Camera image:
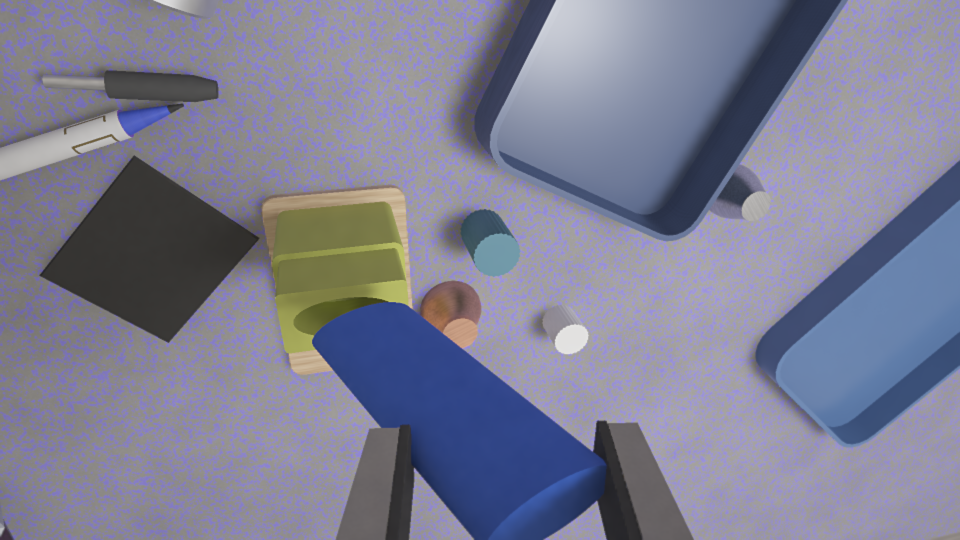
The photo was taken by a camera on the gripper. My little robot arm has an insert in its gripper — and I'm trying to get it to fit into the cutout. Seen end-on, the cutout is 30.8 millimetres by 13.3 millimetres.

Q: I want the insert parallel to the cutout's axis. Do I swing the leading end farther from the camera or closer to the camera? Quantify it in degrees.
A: Closer, 5°

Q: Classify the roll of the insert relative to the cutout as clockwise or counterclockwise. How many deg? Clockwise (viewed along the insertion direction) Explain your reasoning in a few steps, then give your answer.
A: Across its leading end, its midline runs from (313, 343) to (409, 311)
Matched to the cutout, that would run from (313, 342) to (409, 311)
So it's rolled about 0°
=> 0°

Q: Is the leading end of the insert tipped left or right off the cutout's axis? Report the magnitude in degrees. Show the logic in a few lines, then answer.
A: Leading end at (363, 326)
50 mm back along its center line: (462, 421)
If it were straight, that would be at (382, 460)
The difference has a component of 84.9 px right
At about 4.9 px/mm, that's 84.9 / 4.9 = 17.3 mm
Its tail end leans asin(17.3 / 50) = 20° that way, so its leading end points left
=> Left, 20°

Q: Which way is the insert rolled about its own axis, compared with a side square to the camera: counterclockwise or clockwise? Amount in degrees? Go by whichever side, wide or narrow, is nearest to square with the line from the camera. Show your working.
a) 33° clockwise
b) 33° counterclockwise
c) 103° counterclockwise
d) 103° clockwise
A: Across its leading end, its midline runs from (313, 343) to (409, 311)
Square to the camera, that would run from (325, 364) to (400, 289)
So it's rolled about 33° clockwise
=> a

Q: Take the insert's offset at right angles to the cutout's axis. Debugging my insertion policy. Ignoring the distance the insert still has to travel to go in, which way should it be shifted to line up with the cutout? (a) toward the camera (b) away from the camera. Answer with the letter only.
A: b

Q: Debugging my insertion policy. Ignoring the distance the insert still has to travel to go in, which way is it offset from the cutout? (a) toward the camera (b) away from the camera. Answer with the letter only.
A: a

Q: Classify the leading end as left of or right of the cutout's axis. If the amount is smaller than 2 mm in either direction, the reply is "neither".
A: Right

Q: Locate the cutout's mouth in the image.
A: (345, 316)

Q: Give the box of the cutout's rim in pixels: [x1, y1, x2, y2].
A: [293, 297, 395, 336]

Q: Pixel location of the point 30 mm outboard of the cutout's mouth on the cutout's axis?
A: (351, 377)

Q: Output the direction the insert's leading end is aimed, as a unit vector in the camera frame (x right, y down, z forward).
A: [-0.56, -0.33, 0.76]

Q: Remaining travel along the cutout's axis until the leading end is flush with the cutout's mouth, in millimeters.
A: 19.3 mm

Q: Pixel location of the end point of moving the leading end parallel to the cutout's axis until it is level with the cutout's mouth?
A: (358, 291)
